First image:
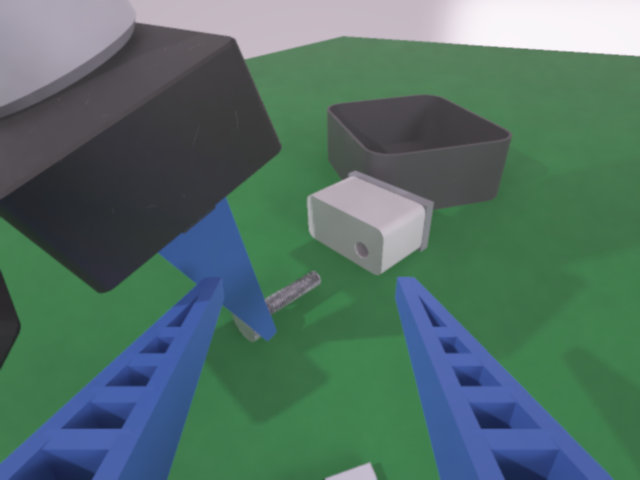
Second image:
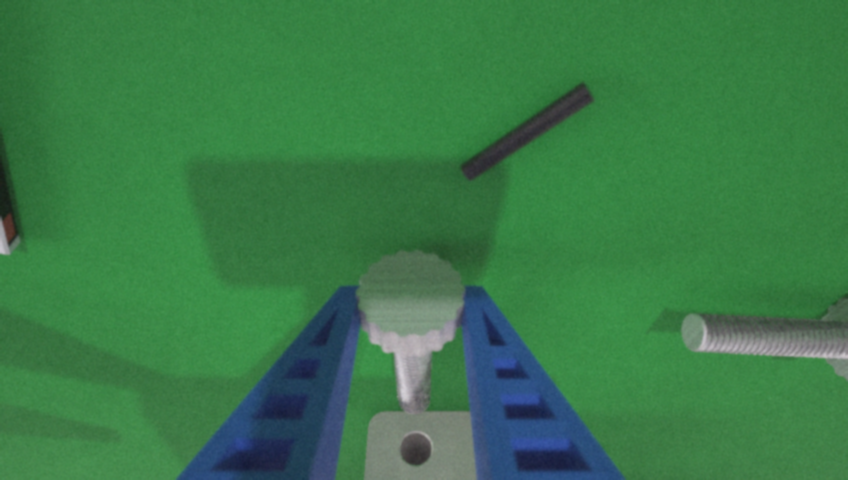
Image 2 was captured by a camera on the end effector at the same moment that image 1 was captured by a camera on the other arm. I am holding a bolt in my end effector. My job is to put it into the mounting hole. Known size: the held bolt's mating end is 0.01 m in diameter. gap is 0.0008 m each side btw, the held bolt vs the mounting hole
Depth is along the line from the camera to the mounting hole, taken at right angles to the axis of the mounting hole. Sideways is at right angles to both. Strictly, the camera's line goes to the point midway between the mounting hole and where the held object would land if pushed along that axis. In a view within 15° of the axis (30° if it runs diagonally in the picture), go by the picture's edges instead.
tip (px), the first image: [315, 277]
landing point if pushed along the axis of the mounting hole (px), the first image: [361, 249]
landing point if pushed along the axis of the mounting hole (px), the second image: [415, 449]
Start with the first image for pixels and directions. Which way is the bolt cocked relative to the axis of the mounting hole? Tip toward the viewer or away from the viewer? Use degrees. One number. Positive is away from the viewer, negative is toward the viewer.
0
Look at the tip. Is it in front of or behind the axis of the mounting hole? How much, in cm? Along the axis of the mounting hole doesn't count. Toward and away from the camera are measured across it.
0.0 cm
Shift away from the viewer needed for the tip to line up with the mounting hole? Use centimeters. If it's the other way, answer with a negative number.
0.0
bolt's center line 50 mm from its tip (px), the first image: [248, 318]
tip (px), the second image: [414, 399]
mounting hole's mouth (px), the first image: [361, 250]
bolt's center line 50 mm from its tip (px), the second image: [411, 301]
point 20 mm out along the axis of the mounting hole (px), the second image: [415, 426]
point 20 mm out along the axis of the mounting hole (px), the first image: [340, 263]
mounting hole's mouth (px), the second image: [415, 448]
